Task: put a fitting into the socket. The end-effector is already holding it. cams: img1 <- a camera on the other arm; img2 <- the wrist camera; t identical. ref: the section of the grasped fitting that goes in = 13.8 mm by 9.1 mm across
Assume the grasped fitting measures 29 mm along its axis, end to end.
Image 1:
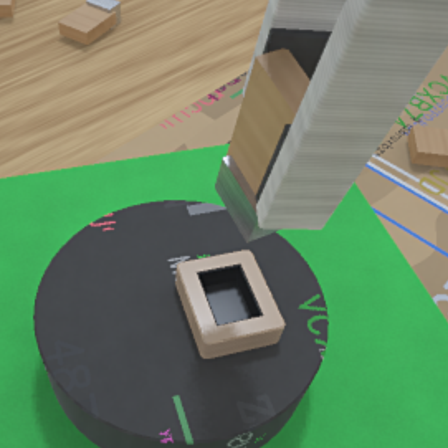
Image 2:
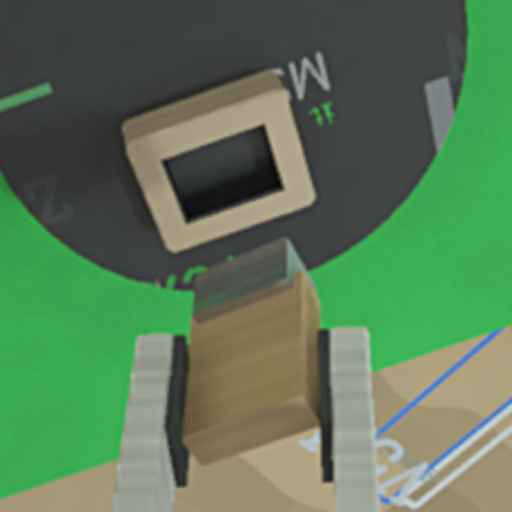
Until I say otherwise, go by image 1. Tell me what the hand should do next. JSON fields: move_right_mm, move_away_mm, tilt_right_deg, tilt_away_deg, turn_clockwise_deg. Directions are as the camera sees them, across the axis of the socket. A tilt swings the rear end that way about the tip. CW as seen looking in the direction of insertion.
{"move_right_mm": -0.3, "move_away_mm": -0.3, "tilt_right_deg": -6, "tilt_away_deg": 10, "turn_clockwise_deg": 11}

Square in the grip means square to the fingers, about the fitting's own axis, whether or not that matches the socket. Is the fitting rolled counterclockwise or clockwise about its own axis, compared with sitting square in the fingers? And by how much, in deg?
Counterclockwise, 23°

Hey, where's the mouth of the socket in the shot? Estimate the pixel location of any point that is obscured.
[229, 293]

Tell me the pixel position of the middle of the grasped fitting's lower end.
[249, 208]

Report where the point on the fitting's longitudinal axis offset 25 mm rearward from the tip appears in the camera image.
[289, 114]

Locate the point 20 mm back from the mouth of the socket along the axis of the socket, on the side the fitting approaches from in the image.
[241, 237]

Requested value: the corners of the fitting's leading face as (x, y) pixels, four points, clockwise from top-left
[215, 189], [252, 176], [284, 228], [246, 242]

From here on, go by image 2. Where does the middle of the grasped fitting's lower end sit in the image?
[256, 278]

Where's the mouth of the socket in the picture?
[224, 175]

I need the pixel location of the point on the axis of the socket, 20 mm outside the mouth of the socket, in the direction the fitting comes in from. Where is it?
[245, 245]

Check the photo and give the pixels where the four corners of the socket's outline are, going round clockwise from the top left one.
[164, 161], [262, 127], [281, 188], [187, 221]

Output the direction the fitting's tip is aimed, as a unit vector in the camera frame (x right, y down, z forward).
[0.01, -0.74, 0.68]

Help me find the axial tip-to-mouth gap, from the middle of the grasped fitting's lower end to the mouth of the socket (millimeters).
27.9 mm

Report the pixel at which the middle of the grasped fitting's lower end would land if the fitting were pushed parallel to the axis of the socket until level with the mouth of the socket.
[225, 177]

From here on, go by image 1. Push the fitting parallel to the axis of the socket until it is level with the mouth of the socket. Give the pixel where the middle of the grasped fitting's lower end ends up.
[230, 292]
